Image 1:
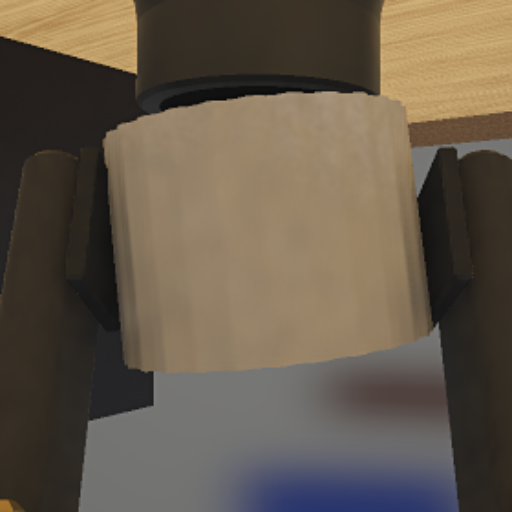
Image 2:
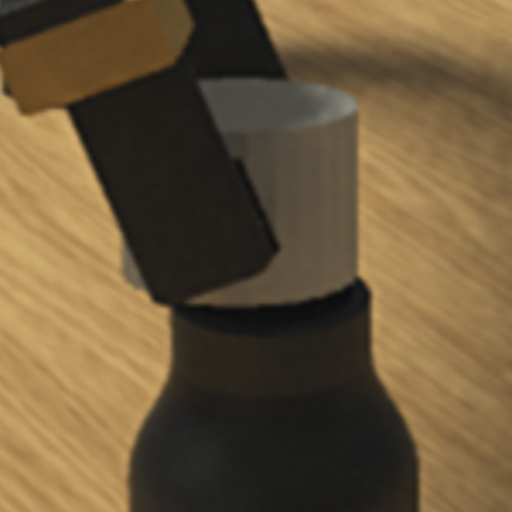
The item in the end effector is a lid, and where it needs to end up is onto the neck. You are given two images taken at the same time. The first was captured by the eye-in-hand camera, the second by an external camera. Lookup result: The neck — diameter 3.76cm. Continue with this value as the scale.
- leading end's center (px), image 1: [255, 129]
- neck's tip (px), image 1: [258, 109]
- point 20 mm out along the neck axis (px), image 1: [258, 237]
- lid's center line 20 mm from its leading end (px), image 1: [269, 264]
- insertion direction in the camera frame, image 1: [0.00, -1.00, 0.06]
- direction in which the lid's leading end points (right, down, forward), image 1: [-0.11, -0.99, 0.07]
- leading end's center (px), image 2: [240, 271]
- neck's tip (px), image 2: [270, 292]
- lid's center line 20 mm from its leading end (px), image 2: [239, 165]
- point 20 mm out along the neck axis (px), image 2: [268, 190]
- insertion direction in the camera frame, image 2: [0.02, 0.98, 0.22]
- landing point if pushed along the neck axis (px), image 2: [240, 291]
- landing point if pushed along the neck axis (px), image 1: [255, 101]
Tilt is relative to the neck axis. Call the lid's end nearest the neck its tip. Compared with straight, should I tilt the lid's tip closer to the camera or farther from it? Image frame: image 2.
Farther from the camera.
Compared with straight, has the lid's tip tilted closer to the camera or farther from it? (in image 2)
Closer to the camera.
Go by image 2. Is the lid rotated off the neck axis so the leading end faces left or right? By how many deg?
left, 0.9°
